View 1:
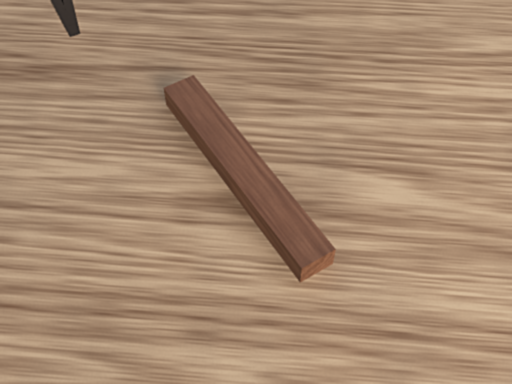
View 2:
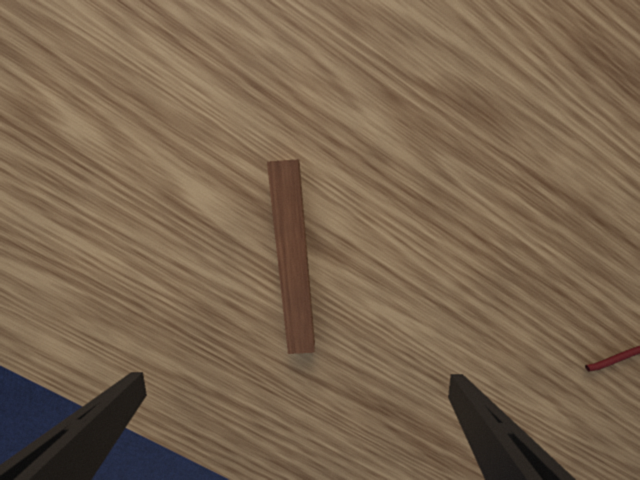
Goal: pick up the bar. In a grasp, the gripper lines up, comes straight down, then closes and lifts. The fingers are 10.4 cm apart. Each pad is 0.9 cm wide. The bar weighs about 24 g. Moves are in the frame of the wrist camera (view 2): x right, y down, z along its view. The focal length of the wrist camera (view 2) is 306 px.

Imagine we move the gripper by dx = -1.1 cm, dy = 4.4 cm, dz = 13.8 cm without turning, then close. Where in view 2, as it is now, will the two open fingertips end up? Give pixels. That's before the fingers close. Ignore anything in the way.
(230, 357) and (362, 358)

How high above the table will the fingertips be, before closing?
0.5 cm

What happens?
The fingers miss it, and close on air.

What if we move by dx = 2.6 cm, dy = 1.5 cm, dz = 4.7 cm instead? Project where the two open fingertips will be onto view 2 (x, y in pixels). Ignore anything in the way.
(250, 370) and (461, 371)

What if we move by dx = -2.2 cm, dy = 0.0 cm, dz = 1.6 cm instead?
(112, 364) and (376, 366)
